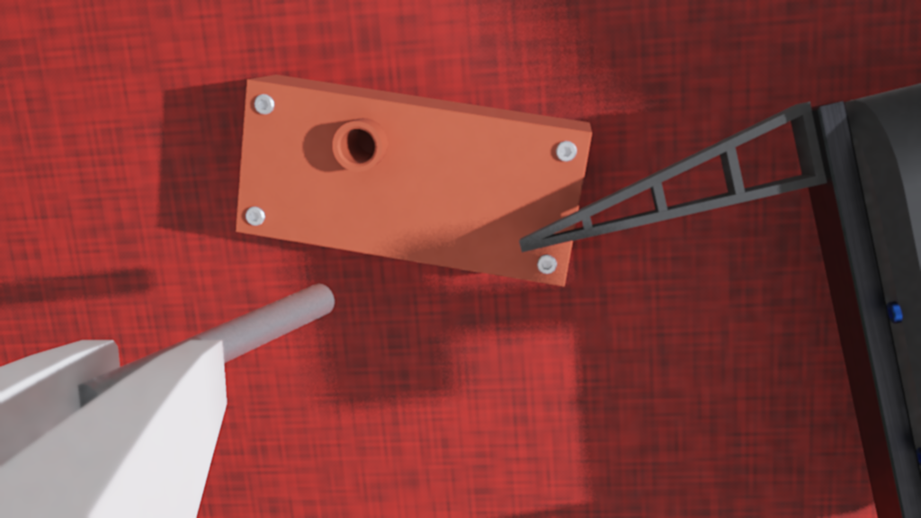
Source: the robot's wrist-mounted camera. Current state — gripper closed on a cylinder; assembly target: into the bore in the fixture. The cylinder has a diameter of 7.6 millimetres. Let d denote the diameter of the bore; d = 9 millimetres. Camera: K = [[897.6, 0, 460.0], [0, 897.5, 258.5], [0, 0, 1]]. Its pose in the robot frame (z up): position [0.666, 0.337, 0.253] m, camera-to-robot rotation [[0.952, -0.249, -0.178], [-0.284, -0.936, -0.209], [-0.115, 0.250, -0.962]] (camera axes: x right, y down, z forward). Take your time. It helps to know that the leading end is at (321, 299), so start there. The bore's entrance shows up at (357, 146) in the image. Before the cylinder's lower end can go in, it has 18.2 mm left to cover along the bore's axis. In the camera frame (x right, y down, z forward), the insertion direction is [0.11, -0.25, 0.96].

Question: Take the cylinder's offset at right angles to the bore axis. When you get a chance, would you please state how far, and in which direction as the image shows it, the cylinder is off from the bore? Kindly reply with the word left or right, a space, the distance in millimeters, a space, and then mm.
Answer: left 6 mm
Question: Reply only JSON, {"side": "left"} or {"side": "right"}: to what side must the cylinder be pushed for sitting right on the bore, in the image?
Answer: {"side": "right"}
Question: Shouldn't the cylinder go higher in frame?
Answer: Yes
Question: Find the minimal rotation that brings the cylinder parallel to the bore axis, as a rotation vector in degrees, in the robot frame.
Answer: [6, 20, 0]
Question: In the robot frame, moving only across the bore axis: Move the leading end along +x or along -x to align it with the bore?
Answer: +x
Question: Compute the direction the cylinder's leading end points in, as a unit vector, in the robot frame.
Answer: [0.34, -0.10, -0.94]
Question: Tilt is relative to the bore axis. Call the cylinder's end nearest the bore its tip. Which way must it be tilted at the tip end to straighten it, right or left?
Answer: left
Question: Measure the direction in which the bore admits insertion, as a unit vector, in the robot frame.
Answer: [0.00, 0.00, -1.00]
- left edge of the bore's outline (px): (339, 146)
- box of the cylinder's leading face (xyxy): [308, 283, 334, 314]
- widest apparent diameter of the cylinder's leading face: 31 px
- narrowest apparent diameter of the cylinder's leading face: 24 px
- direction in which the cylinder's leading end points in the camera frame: [0.46, -0.23, 0.86]
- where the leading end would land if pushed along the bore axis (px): (339, 278)
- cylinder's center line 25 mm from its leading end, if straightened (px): (290, 333)
